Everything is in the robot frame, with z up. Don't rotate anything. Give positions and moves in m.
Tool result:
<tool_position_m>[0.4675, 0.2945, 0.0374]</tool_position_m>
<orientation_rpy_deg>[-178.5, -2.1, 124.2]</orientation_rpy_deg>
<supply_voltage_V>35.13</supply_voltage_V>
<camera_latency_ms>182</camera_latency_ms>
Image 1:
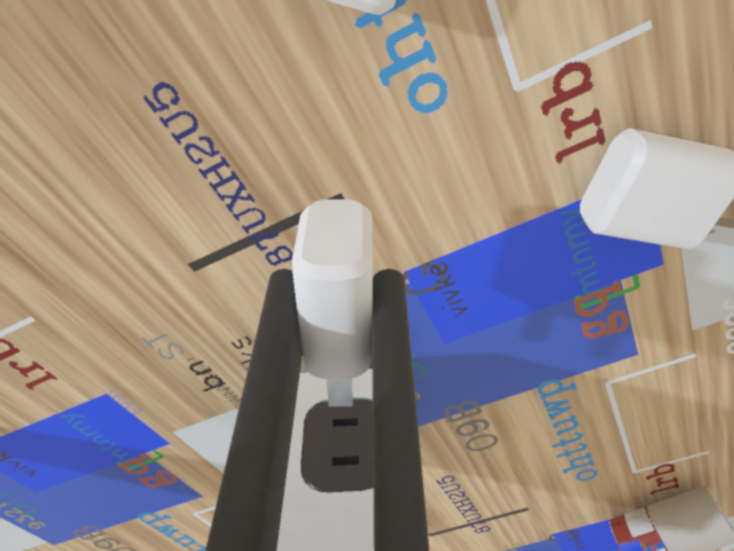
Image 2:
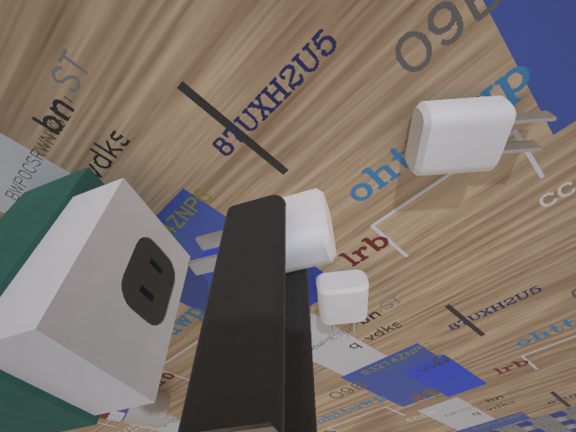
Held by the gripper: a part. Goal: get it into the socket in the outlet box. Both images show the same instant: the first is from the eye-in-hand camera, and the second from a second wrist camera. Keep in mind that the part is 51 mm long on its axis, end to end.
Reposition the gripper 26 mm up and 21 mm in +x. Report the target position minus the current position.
[0.0210, 0.0000, 0.0260]
